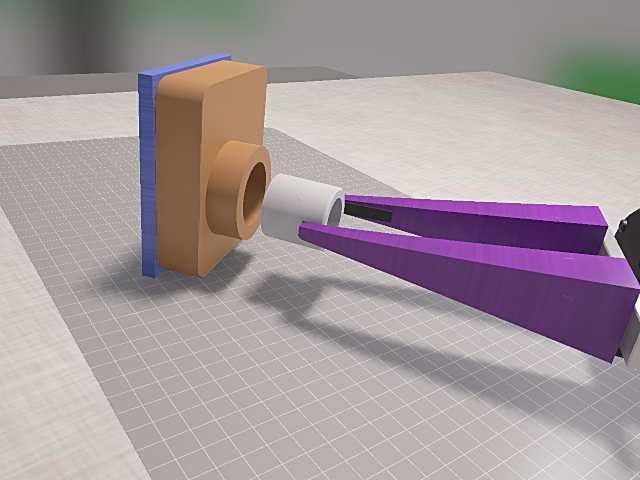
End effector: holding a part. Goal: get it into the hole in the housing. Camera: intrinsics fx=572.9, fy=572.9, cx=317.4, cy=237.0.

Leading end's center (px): (274, 205)
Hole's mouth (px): (255, 193)
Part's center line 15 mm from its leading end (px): (307, 213)
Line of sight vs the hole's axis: 72.0 degrees
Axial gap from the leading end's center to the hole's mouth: 11 mm
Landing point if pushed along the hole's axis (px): (250, 200)
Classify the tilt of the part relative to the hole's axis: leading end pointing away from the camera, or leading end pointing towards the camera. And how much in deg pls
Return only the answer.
5.4 degrees away
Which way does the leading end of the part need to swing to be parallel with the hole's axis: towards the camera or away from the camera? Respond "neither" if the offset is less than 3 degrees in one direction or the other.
Towards
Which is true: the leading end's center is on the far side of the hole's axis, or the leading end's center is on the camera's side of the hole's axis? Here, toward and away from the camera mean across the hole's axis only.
Camera's side
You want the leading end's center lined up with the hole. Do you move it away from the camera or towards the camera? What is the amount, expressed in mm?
4 mm away
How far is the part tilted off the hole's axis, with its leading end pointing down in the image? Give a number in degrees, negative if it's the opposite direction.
-2.4
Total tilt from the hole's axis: 5.9 degrees
